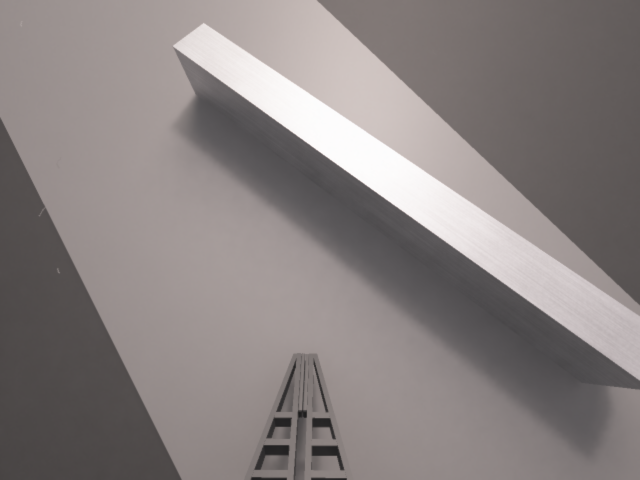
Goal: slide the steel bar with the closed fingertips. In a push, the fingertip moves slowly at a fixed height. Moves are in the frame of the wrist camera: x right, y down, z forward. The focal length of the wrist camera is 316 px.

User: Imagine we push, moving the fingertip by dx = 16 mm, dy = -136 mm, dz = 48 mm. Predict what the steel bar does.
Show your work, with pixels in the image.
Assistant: The push goes from [305, 357] to [337, 85].
In the image, it goes mostly up.
The center of mass is at [376, 187]. Projected to the push's height, it's at [373, 195].
The push's line passes left of the center of mass.
Pushing up, left of the center of mass, turns it clockwise.
Answer: It slides, and turns clockwise by about 20° (seen from above).
